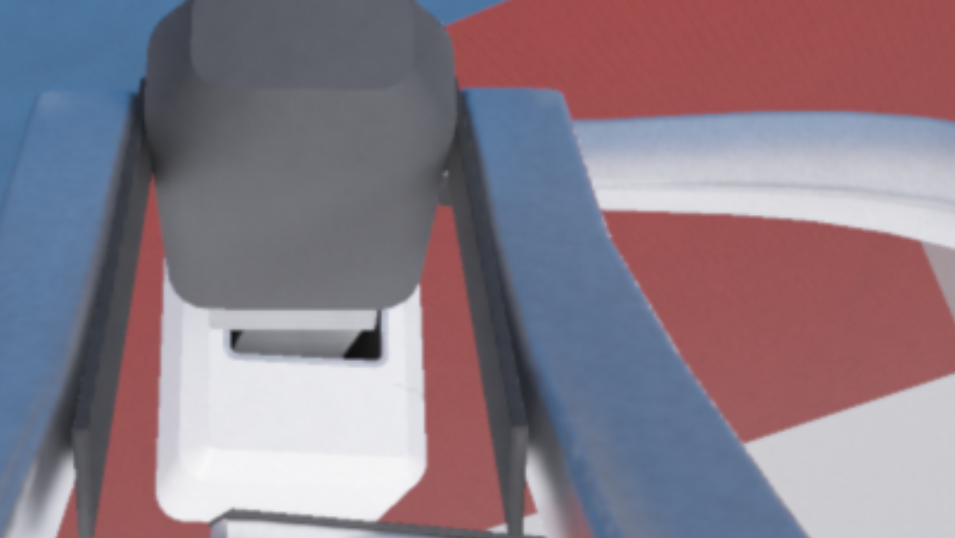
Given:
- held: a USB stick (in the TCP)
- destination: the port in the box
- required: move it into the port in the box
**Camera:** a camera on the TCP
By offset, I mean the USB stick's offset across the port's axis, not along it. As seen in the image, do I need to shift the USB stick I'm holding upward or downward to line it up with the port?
upward
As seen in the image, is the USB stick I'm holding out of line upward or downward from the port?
downward
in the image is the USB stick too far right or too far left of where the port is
too far left
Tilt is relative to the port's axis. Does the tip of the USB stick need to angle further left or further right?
Further left
